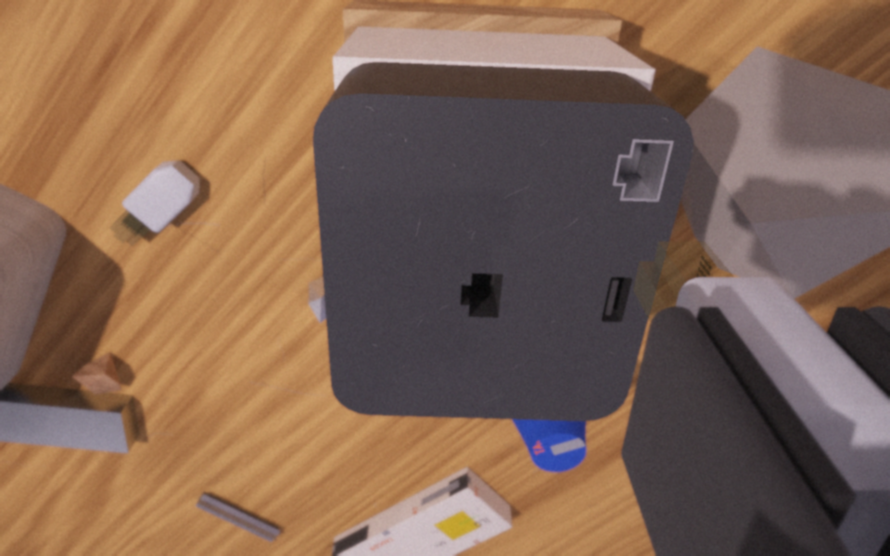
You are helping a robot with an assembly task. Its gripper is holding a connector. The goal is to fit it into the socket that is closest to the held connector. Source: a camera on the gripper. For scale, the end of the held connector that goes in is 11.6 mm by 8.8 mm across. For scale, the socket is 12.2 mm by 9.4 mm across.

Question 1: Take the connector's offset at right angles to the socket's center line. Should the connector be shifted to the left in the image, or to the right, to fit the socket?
It should be shifted to the right.
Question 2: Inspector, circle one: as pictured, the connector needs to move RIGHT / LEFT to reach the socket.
Right
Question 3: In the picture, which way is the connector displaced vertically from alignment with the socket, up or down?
Down
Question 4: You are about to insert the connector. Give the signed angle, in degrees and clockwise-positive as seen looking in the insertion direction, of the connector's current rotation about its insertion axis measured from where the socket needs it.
-2°
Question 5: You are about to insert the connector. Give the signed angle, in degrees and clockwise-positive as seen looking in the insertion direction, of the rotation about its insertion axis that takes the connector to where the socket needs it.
+2°
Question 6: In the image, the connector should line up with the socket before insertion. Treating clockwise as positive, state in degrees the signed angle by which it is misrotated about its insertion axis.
-2°
